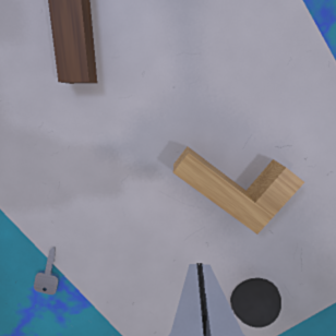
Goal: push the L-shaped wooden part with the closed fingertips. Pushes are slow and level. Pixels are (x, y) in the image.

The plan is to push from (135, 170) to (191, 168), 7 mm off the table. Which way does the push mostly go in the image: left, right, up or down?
right

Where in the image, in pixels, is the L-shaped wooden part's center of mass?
(236, 188)

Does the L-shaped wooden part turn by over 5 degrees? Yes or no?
Yes
